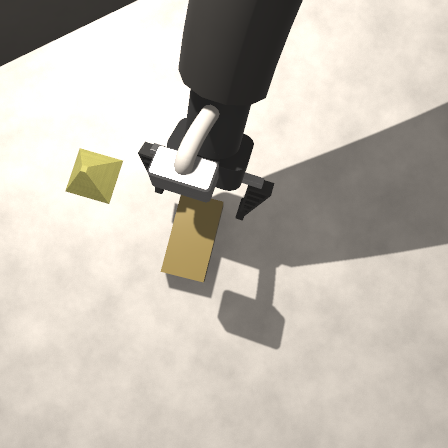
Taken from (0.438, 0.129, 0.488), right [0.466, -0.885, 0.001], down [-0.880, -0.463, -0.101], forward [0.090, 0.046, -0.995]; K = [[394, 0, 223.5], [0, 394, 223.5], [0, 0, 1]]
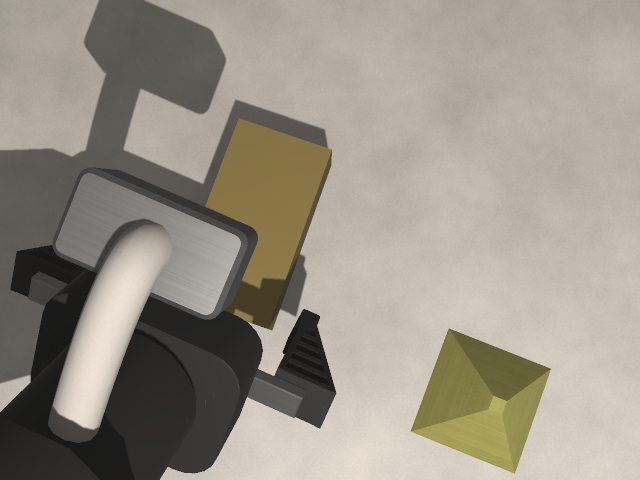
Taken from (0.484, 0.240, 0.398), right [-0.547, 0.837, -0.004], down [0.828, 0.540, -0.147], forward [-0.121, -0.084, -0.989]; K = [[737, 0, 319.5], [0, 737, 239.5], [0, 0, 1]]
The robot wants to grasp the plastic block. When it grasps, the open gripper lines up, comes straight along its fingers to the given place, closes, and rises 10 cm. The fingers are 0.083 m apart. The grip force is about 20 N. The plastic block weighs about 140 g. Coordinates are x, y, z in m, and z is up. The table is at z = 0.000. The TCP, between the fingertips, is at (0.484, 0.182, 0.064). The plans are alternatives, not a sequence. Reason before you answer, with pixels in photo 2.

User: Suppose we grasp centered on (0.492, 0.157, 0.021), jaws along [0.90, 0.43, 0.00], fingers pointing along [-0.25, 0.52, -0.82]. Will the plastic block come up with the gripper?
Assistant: Open fingertips: (165, 355) and (191, 195)
Their height above the table: 0.021 m
Way in: clear.
The fingers overlap it by 0.004 m from their tips.
They meet a corner or a slope.
That's too steep for friction to hold.
Answer: No

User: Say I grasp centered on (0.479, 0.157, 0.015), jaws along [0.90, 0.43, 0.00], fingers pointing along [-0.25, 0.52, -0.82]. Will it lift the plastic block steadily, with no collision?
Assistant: Open fingertips: (182, 333) and (207, 178)
Their height above the table: 0.015 m
Way in: clear.
The fingers overlap it by 0.013 m from their tips.
They meet a corner or a slope.
That's too steep for friction to hold.
Answer: No.

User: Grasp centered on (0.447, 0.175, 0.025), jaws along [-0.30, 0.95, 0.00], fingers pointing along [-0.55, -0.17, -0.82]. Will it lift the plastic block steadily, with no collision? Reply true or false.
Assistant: Open fingertips: (179, 196) and (334, 239)
Their height above the table: 0.025 m
Way in: clear.
The fingers overlap it by 0.012 m from their tips.
Width at the pads: 0.051 m
Once gripped, the pads press on it head-on.
Weight: about 140 g
Center of mass: (255, 226)
The pads can hold that.
Answer: true

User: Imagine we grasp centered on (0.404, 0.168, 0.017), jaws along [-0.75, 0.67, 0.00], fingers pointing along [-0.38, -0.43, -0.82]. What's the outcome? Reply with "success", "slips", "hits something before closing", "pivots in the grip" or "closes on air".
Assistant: Open fingertips: (216, 167) and (367, 127)
Their height above the table: 0.017 m
Way in: a finger hits the plastic block at (210, 193).
Answer: hits something before closing

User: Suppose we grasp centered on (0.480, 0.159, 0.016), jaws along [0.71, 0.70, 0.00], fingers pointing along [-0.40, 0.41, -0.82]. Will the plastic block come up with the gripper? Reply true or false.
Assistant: Open fingertips: (184, 181) and (211, 336)
Their height above the table: 0.016 m
Way in: clear.
The fingers overlap it by 0.022 m from their tips.
They meet a corner or a slope.
That's too steep for friction to hold.
Answer: false
